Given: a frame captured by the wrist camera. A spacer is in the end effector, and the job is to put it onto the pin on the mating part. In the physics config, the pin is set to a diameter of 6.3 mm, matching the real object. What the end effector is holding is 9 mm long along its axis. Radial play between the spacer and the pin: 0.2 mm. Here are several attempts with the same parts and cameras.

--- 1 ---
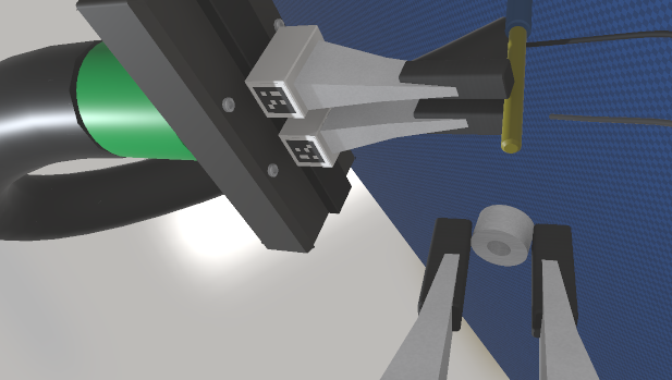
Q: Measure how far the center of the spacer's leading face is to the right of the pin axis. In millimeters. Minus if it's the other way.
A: 0
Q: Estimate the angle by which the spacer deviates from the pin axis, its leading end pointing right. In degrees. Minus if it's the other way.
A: 11
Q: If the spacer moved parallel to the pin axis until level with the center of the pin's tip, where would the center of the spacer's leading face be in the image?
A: (511, 148)
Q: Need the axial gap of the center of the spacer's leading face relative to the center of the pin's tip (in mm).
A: 29

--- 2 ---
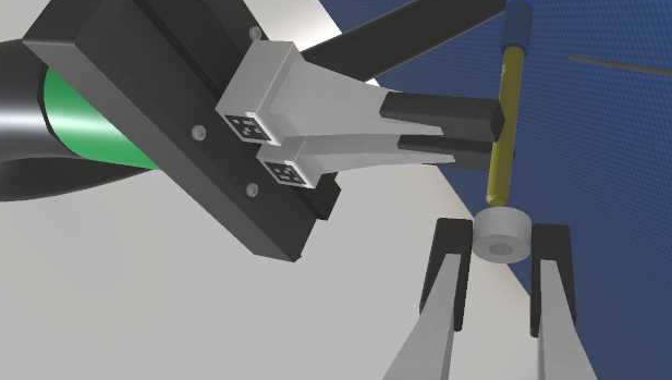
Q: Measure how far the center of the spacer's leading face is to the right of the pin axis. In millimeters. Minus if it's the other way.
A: 2
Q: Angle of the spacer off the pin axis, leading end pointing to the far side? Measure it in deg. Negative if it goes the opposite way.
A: 2
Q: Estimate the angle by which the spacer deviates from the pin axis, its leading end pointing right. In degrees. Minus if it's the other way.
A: -2
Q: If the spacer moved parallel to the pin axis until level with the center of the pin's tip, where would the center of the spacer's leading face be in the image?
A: (504, 206)
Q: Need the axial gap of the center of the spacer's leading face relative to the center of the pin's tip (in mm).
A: 5

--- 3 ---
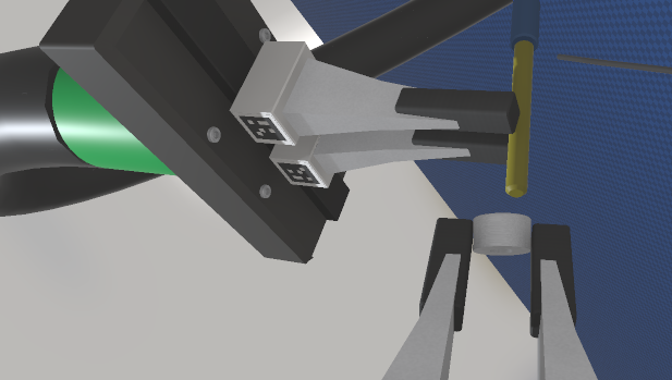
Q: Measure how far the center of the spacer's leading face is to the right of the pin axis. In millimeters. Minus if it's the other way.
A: -4
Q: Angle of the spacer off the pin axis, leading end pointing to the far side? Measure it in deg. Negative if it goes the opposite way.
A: -19
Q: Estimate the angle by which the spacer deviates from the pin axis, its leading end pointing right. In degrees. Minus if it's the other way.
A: -4
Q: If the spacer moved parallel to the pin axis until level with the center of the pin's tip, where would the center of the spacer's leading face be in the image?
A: (503, 190)
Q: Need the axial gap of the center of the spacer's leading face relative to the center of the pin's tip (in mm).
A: 10

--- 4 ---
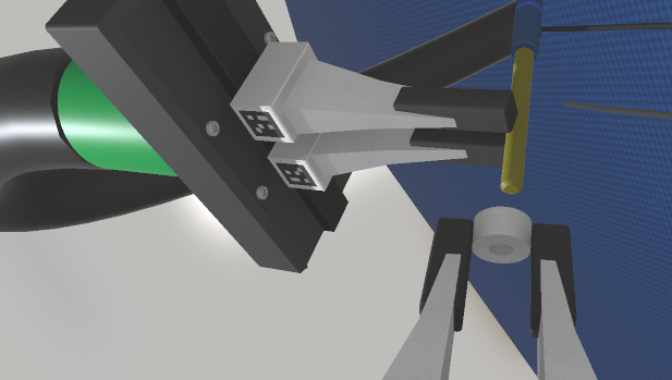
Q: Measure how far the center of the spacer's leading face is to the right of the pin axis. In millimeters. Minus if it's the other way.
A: -1
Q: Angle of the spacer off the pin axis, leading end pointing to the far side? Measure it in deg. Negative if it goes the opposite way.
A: -3
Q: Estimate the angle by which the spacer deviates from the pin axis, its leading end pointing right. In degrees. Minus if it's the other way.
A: -2
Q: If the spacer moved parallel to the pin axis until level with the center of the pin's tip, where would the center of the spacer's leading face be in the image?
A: (505, 196)
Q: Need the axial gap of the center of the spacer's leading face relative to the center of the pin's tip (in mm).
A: 9

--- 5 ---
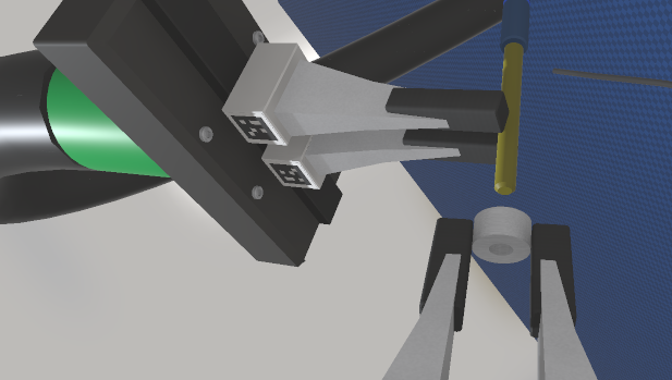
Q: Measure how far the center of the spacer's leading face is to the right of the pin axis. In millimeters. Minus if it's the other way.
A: 0
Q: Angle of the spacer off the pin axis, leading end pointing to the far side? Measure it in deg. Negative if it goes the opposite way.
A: 0
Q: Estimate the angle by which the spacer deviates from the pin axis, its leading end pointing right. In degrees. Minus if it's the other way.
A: 0
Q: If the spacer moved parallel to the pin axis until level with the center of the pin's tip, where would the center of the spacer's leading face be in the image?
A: (504, 191)
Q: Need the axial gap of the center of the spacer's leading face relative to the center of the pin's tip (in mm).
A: 11

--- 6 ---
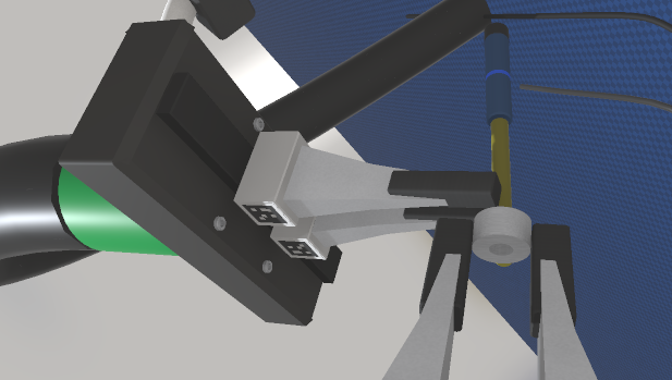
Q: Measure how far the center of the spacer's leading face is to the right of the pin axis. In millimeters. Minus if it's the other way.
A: 0
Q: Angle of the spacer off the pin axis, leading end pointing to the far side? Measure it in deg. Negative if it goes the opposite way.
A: 1
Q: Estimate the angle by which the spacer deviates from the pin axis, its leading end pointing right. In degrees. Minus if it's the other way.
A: 5
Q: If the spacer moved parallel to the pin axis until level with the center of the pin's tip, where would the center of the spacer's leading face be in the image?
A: (502, 219)
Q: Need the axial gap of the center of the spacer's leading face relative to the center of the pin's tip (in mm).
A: 1
